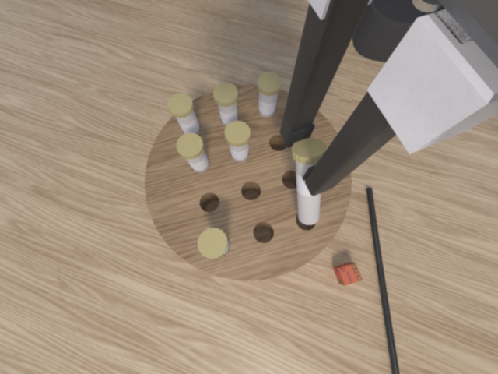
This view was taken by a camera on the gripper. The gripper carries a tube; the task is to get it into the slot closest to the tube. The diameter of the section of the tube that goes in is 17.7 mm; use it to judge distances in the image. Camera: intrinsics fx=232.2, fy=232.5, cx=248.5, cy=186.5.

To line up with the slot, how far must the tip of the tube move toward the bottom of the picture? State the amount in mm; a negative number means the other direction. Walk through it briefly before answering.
Tip at (308, 217), slot at (306, 220)
Gap along the axis ≈ 12.5 mm
Pushed straight in, it lands at (305, 219)
Its miss has a component of 0.7 px toward the top of the picture
Scale that way ≈ 1.09 px/mm
Offset = 0.7 / 1.09 = 0.6 mm
So: +0.6
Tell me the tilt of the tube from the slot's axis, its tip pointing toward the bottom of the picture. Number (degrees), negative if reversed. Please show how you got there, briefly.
Tip at (308, 217)
50 mm back along its center line: (308, 174)
If it were straight, that would be at (326, 205)
The difference has a component of 33.4 px toward the top of the picture
At about 1.4 px/mm, that's 33.4 / 1.4 = 23.9 mm
Its rear end leans asin(23.9 / 50) = 29° that way, so its tip points toward the bottom of the picture
So: +29
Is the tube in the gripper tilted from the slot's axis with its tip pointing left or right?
right
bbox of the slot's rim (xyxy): [295, 210, 316, 230]
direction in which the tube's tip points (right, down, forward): [0.17, 0.70, 0.69]
